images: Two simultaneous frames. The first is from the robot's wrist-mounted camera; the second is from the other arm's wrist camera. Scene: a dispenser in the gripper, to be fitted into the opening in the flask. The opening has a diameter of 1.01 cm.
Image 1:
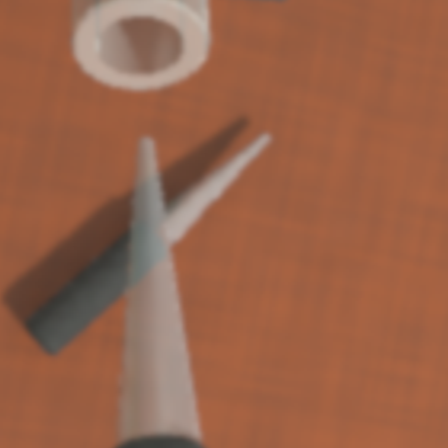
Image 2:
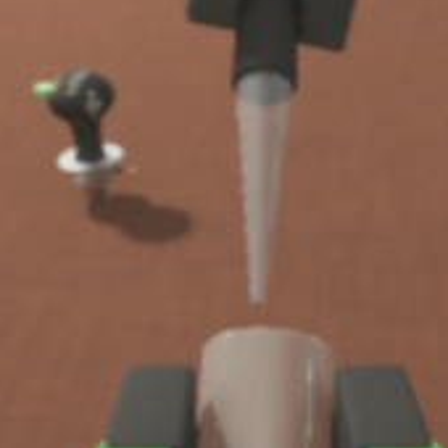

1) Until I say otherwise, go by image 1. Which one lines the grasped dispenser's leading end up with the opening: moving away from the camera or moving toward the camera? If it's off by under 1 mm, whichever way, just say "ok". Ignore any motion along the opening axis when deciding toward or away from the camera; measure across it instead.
toward

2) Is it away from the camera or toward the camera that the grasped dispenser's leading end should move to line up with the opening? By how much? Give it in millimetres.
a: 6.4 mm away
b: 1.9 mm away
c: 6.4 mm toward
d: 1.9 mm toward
c

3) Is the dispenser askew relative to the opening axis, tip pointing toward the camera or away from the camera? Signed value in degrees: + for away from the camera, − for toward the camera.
-3.2

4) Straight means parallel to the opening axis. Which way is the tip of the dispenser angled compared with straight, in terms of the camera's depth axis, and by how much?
Toward the camera, 3.2°
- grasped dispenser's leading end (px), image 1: (145, 141)
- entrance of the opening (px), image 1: (140, 46)
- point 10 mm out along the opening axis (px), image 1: (141, 115)
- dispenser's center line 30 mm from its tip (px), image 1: (155, 386)
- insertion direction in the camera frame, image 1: [-0.02, -0.84, 0.54]
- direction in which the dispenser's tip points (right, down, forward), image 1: [-0.04, -0.87, 0.49]
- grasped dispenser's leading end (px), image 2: (258, 304)
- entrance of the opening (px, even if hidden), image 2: (269, 352)
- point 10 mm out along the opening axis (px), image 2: (273, 275)
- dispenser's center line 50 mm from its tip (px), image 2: (266, 26)
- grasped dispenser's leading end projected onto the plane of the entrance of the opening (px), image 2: (254, 368)
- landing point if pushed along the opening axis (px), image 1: (143, 83)

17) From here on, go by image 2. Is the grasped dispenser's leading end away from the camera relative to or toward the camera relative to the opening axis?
away

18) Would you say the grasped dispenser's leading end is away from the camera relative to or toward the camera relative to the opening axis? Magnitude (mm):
away, 6.1 mm

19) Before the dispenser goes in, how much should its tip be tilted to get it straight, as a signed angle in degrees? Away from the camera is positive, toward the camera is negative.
+2.9°
